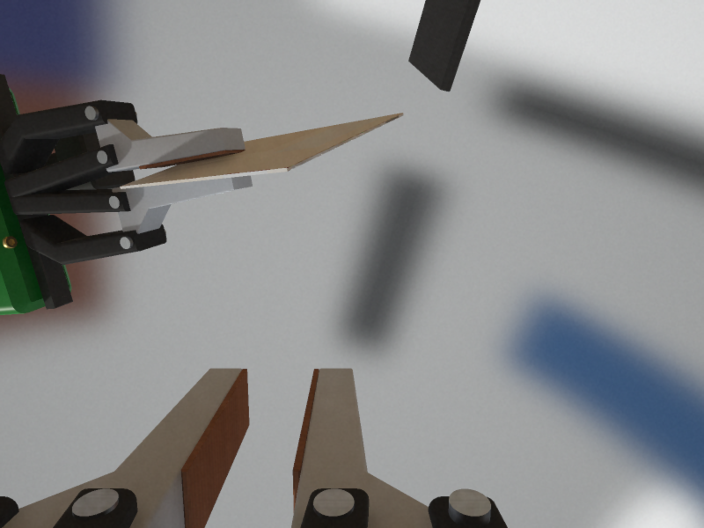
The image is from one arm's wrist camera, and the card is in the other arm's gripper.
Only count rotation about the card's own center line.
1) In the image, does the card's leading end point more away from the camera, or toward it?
toward
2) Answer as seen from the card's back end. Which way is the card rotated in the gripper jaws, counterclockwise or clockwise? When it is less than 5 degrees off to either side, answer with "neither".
clockwise
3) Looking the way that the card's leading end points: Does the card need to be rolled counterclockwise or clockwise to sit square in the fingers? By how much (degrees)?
12.2 degrees counterclockwise
